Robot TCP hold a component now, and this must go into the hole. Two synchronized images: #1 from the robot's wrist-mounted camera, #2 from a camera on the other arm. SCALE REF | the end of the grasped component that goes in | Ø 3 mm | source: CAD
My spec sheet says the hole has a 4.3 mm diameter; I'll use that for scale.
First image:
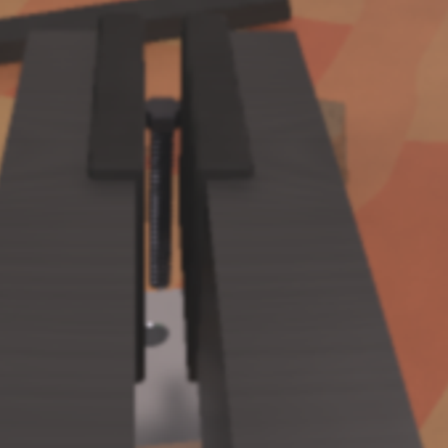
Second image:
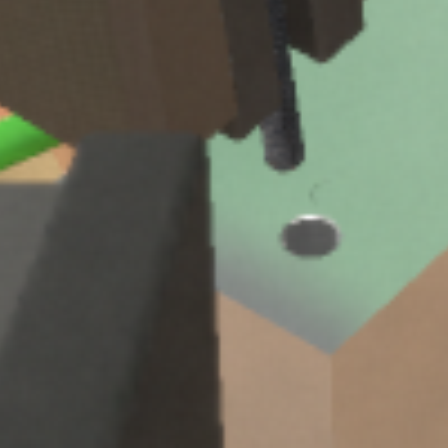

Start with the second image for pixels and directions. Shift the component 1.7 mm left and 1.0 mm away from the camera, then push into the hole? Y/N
No. That move goes the wrong way. Swing the component's upper end 4° right and 5° away from the camera, pivoting on its bottom. Move the component 1.7 mm right and 1.0 mm away from the camera. Then guide it straight in.
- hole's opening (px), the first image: (151, 334)
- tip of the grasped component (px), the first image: (159, 283)
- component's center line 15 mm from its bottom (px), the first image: (161, 184)
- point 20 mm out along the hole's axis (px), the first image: (135, 212)
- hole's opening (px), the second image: (310, 236)
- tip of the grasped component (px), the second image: (285, 158)
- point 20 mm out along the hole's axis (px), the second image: (303, 35)
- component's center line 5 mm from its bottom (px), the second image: (278, 111)
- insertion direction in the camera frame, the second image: [-0.03, 0.78, 0.63]
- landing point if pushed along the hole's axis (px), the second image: (289, 247)
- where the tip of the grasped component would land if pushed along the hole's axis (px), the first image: (166, 336)
